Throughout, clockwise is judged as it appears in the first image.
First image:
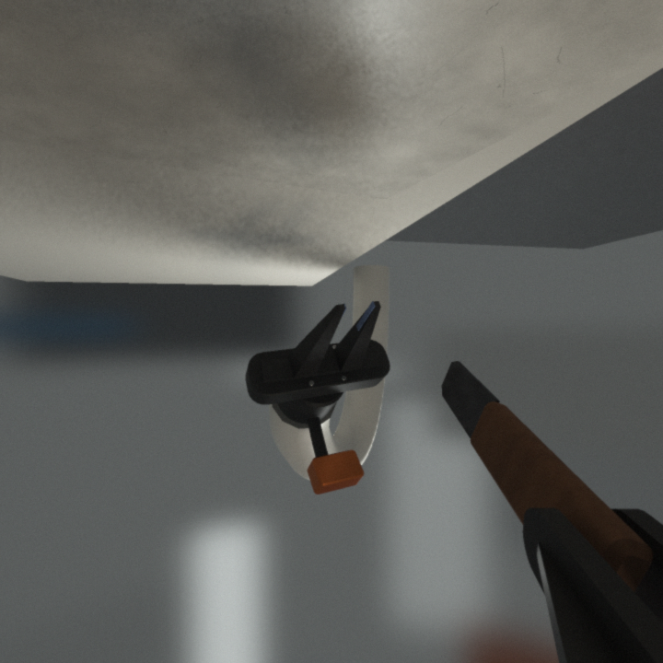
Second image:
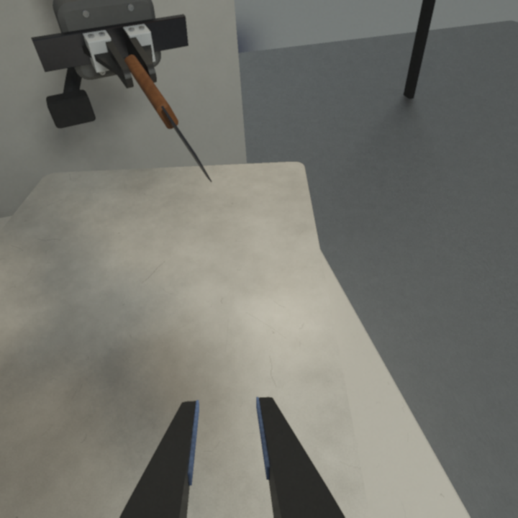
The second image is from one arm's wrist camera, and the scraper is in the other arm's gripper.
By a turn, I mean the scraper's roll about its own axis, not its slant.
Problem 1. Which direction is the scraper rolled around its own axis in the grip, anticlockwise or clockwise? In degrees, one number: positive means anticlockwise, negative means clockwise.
-20

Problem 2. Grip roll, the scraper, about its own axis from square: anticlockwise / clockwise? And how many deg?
clockwise, 20°
